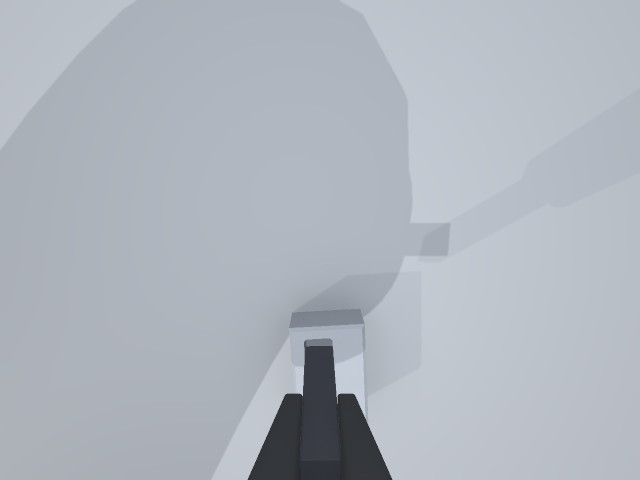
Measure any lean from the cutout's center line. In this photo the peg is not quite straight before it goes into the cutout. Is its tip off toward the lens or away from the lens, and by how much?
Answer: Toward the lens, 8.0°

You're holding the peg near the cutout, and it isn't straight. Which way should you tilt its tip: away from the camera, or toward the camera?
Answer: away

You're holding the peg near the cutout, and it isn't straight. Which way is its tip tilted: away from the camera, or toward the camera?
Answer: toward

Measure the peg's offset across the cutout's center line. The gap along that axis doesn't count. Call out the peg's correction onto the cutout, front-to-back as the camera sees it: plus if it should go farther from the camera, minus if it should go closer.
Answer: +6 mm

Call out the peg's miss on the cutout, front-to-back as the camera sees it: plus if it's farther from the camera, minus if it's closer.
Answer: -6 mm
